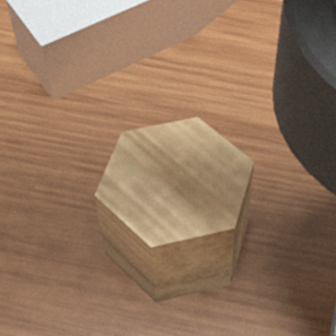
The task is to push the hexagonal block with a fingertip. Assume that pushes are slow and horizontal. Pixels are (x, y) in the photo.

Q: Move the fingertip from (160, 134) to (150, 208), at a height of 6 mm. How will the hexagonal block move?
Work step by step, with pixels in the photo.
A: In the photo, it goes mostly down.
The center of mass is at (176, 209). Projected to the push's height, it's at (177, 228).
The push's line passes left of the center of mass.
Pushing down, left of the center of mass, turns it counterclockwise.
Answer: It slides, and turns counterclockwise by about 25° (seen from above).
